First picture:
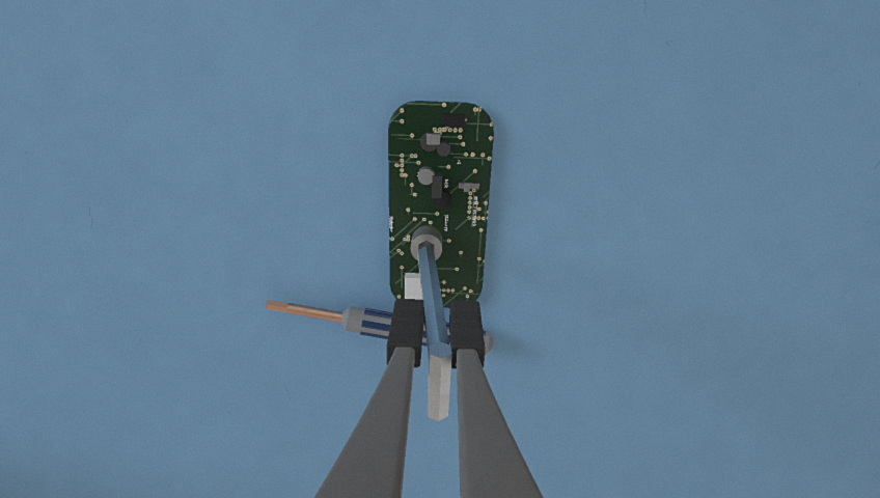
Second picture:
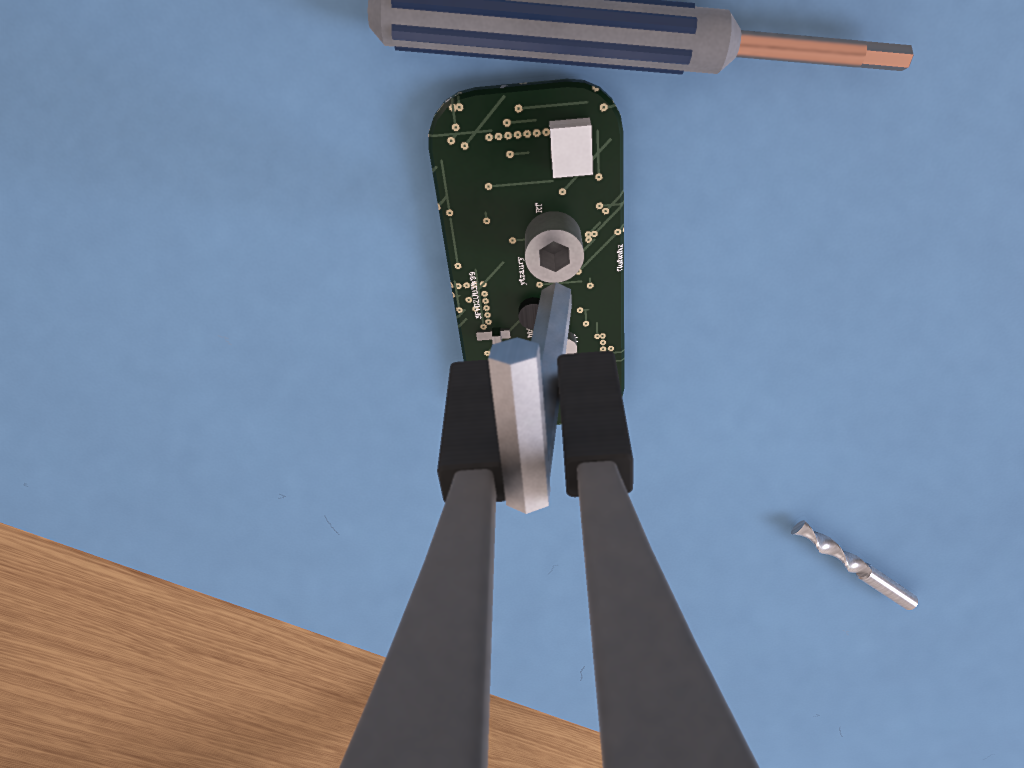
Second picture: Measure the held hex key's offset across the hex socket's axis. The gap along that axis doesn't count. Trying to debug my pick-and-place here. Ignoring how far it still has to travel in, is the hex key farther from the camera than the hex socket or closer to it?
Farther

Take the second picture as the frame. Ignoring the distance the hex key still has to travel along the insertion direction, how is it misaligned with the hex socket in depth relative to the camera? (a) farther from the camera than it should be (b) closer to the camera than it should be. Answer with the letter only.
a

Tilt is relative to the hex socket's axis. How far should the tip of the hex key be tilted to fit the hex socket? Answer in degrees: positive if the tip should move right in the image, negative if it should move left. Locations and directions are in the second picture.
-6°

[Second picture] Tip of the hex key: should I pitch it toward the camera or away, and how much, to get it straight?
Toward, 6°

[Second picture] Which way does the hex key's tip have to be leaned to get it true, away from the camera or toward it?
Toward

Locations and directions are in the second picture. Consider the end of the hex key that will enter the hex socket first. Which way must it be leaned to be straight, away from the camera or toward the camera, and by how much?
Toward the camera, 6°
